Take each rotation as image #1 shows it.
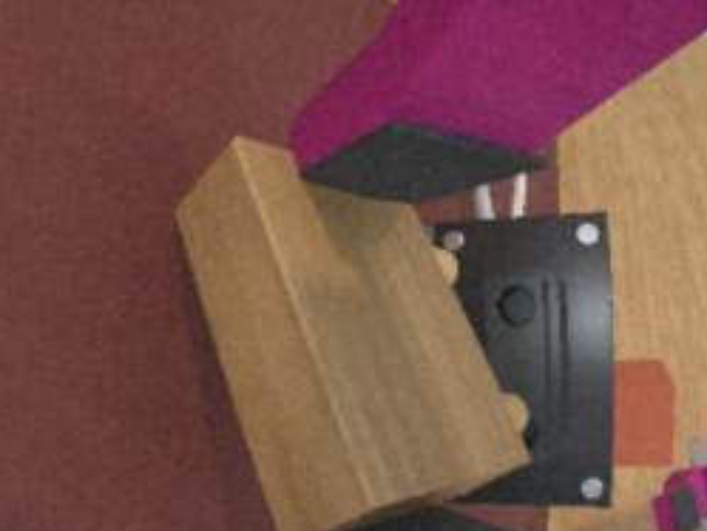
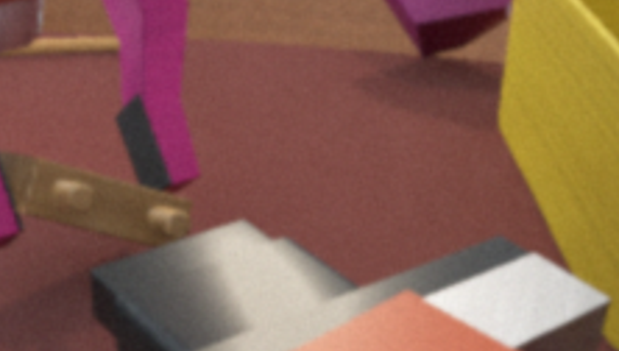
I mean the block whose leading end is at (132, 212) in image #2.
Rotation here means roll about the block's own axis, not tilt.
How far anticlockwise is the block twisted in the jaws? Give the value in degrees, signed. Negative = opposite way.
30
